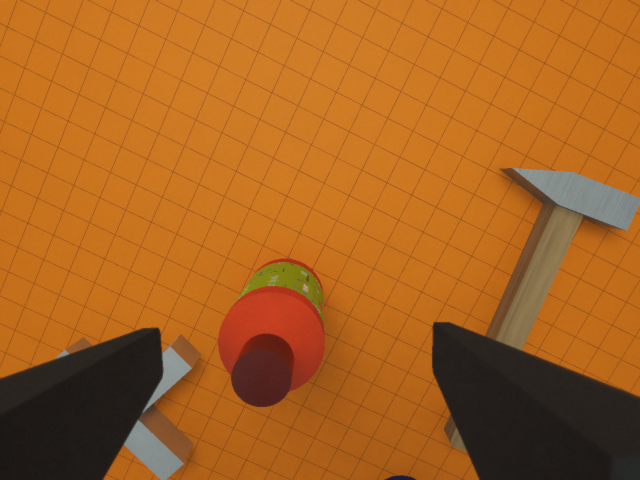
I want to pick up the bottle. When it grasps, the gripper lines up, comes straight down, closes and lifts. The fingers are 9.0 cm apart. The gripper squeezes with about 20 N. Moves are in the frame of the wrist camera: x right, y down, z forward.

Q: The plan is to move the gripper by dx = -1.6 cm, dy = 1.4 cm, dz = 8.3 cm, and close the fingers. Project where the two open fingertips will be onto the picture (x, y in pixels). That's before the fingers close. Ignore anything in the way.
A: (188, 339) and (361, 335)

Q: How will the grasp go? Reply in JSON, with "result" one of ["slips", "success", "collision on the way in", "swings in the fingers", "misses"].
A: {"result": "success"}
